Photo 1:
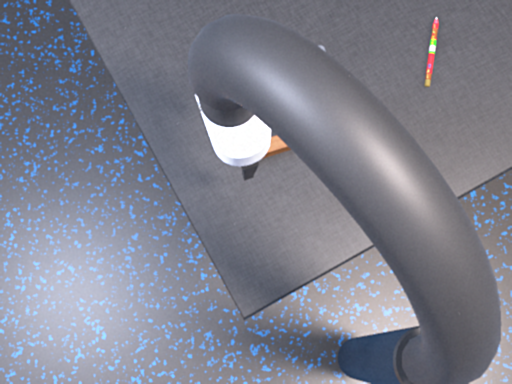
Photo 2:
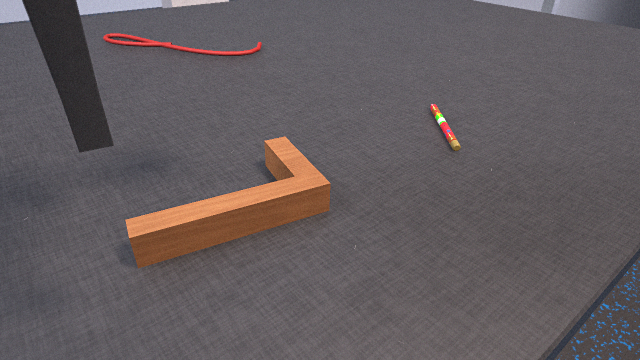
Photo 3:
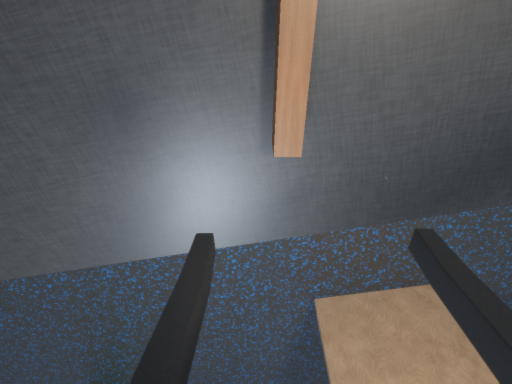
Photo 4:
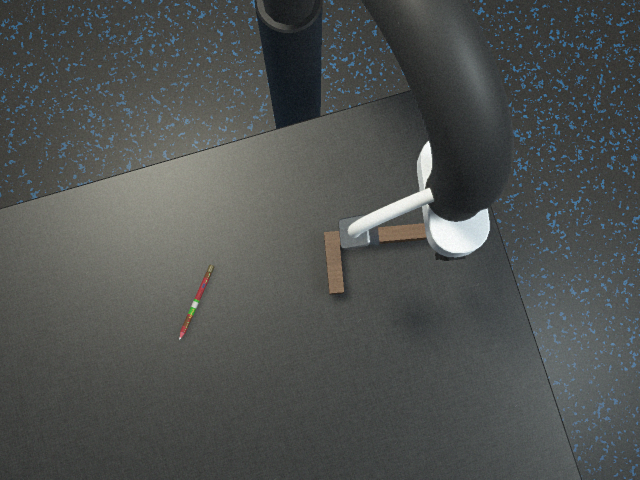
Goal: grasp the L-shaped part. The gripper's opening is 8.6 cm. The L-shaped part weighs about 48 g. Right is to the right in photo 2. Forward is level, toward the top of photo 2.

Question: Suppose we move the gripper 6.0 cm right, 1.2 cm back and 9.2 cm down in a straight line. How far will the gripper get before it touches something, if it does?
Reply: About 9.5 cm
